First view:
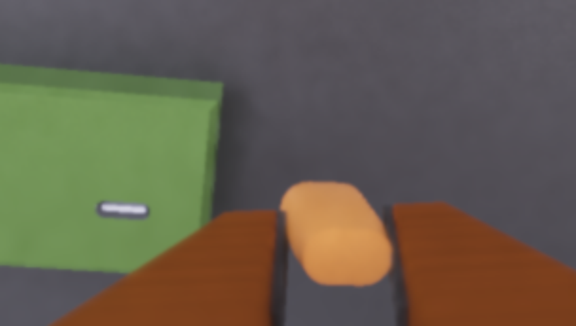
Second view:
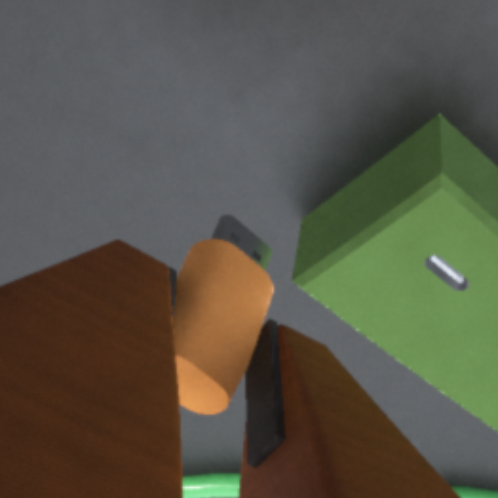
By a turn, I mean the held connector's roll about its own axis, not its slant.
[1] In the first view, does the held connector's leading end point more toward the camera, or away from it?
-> Away
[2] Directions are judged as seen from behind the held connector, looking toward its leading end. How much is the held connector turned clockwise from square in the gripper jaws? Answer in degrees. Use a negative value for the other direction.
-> 7
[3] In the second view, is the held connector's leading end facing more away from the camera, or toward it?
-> Away
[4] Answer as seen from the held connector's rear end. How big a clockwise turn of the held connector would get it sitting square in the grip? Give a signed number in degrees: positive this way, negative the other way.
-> -7
